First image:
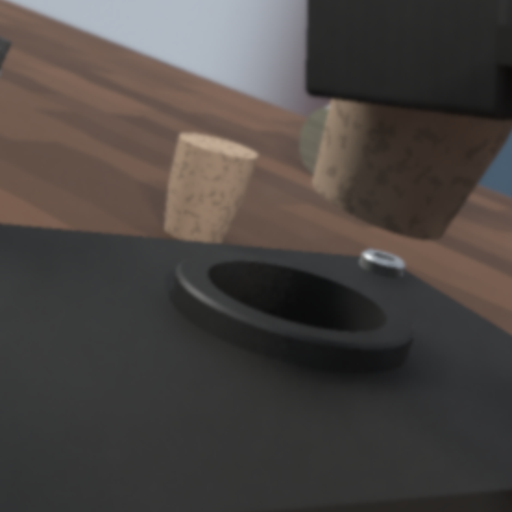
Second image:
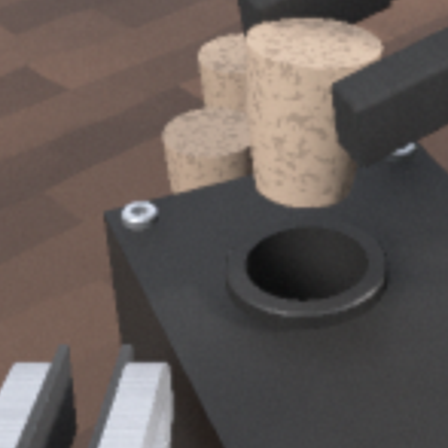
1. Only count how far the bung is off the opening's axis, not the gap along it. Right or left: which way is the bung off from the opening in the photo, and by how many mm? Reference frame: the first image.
Right, 5.8 mm

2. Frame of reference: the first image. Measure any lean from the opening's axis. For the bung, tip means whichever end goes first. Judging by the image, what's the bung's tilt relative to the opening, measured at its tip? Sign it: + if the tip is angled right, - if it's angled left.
-7°

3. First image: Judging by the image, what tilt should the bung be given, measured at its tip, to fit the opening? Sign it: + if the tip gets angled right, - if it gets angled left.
7°

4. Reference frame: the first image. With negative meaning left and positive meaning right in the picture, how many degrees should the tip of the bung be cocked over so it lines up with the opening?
7°

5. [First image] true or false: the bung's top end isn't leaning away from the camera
true

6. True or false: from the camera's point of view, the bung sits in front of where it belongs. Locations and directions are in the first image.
False
